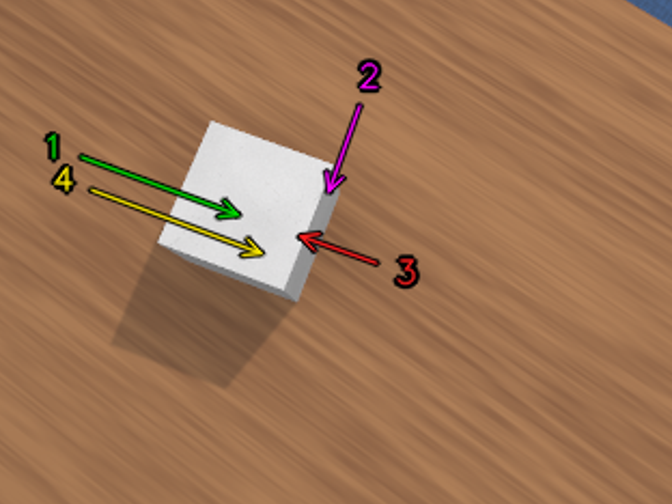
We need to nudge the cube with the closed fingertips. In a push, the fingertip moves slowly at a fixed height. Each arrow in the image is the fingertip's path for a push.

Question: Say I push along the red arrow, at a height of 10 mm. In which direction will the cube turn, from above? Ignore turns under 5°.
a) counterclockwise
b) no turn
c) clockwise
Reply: b
